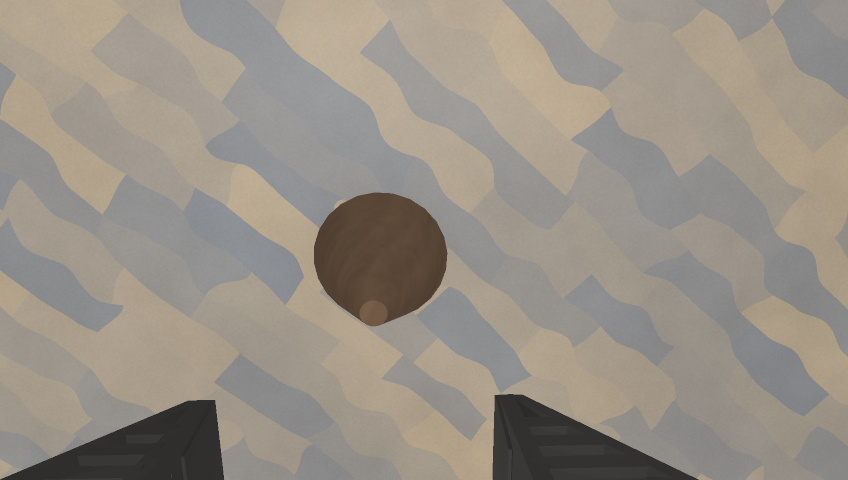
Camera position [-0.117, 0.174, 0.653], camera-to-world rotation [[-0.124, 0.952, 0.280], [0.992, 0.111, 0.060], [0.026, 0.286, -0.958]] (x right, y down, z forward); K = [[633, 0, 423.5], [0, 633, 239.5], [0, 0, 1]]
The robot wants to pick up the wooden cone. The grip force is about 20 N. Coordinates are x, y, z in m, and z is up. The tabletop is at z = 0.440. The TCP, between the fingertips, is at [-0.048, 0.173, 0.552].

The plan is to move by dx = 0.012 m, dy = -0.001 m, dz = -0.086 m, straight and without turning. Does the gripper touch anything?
No.
